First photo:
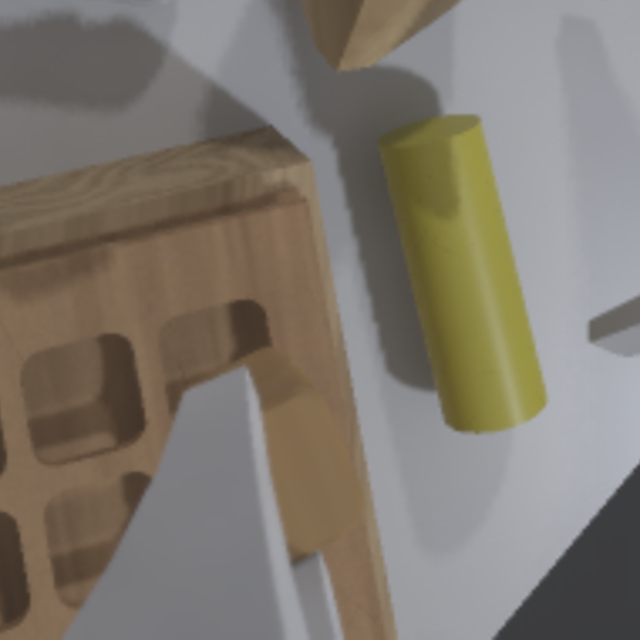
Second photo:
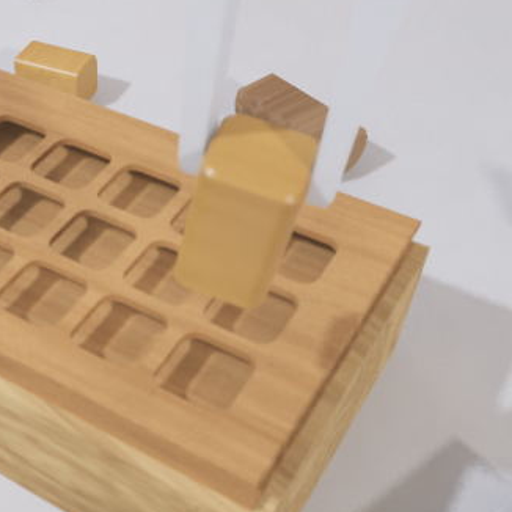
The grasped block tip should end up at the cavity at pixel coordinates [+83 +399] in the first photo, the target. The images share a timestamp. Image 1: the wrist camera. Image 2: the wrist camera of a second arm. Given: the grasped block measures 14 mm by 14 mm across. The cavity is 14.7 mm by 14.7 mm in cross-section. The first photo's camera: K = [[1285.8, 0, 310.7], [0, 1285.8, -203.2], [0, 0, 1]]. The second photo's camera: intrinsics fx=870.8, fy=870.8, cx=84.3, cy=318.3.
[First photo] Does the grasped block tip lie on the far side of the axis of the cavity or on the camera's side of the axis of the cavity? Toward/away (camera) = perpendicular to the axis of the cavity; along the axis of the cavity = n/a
Camera's side
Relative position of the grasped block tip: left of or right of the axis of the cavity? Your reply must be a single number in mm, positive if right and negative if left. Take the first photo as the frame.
+18.1
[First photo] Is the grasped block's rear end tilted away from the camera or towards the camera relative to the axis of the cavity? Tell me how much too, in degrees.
Towards, 8.3°
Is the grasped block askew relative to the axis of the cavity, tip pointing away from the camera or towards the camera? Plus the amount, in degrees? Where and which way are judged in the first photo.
Away, 8.3°
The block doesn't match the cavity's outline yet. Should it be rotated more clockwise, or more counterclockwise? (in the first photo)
It should be rotated more clockwise.
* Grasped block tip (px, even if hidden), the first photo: [248, 427]
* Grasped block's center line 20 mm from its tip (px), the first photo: [275, 475]
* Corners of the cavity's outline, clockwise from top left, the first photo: [15, 356], [130, 327], [149, 441], [35, 473]
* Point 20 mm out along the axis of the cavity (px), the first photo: [88, 463]
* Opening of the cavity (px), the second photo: [251, 307]
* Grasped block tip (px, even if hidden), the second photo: [226, 267]
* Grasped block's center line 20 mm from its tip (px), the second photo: [258, 170]
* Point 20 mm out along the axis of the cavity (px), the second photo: [263, 227]
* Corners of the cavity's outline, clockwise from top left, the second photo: [234, 269], [305, 298], [269, 349], [197, 316]
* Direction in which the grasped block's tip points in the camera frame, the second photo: [-0.08, 0.60, 0.79]
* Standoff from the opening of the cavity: 26.7 mm
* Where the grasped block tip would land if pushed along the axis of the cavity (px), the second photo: [213, 376]
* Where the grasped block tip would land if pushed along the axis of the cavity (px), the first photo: [217, 348]
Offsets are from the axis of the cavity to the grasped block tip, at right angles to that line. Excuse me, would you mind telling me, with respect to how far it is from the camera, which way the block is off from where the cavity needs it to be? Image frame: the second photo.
Too near the camera
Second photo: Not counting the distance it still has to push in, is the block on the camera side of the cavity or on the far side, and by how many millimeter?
On the camera side, 17.4 mm.
